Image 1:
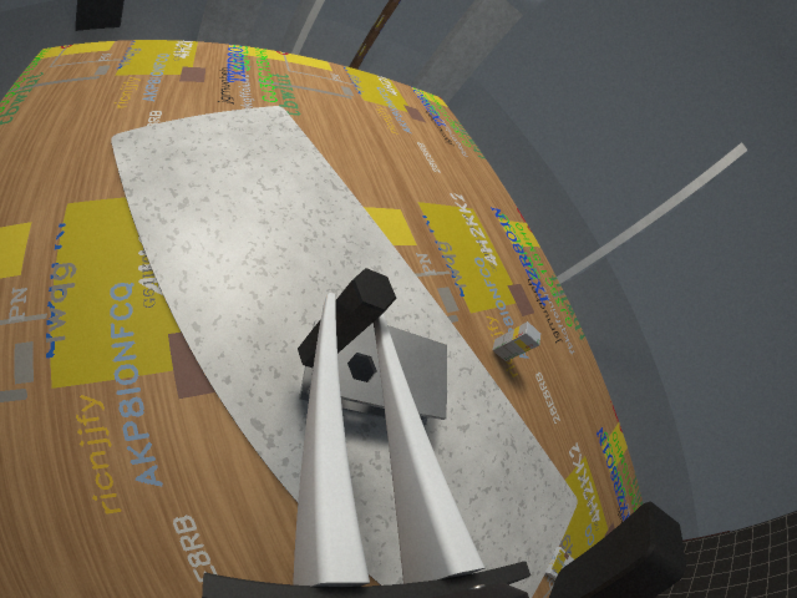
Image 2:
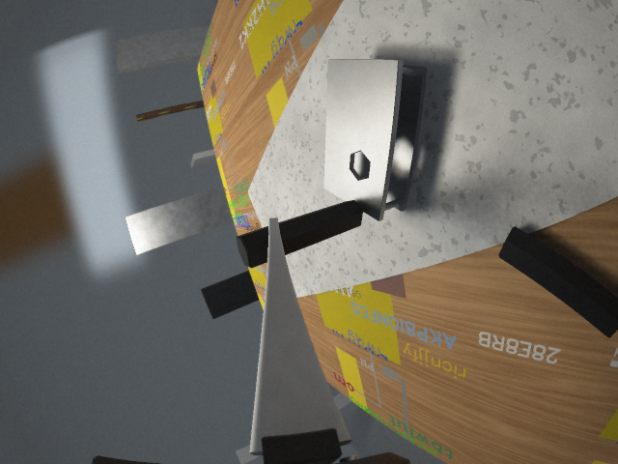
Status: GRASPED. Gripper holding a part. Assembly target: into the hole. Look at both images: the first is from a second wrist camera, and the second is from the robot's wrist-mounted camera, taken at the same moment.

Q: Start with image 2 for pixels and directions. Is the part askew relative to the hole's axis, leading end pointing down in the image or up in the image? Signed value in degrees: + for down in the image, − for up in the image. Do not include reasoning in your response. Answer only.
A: 1
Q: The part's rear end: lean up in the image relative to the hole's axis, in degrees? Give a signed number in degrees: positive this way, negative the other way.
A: 1
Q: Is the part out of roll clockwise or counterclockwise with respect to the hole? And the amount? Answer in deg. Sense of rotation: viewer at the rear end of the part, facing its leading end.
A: 0°
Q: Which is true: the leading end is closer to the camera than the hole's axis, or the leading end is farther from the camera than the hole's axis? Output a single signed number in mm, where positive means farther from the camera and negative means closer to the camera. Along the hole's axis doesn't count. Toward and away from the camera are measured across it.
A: 18
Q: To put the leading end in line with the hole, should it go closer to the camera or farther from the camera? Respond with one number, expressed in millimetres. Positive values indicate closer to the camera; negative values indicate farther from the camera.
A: 18
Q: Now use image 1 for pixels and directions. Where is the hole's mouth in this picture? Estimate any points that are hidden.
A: (362, 367)
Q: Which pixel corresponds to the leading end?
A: (313, 354)
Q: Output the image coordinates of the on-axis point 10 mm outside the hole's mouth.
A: (368, 363)
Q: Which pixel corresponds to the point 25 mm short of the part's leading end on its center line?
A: (325, 340)
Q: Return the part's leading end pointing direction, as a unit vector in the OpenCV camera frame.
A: [-0.51, 0.46, 0.73]
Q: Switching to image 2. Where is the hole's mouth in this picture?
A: (359, 165)
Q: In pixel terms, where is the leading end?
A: (354, 212)
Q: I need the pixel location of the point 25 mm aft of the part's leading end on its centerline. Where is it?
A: (327, 222)
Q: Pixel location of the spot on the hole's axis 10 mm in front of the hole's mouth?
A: (348, 168)
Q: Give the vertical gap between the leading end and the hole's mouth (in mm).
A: 2
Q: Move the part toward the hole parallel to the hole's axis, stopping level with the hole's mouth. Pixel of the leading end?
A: (356, 212)
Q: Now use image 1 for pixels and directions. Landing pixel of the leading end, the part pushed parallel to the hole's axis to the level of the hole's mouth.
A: (312, 355)
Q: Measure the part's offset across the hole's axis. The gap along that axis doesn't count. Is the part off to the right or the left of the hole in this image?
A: The left
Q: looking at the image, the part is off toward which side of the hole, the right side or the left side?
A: the left side
